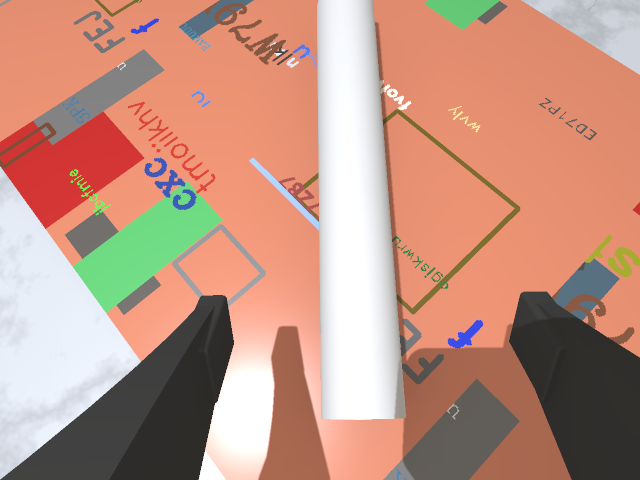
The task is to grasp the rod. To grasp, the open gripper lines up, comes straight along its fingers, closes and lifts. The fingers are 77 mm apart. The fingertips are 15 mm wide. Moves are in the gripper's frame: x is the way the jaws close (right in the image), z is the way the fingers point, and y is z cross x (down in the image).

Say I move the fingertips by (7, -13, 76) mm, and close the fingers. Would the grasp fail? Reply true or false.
false

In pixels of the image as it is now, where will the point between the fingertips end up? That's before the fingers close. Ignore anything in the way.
(373, 176)
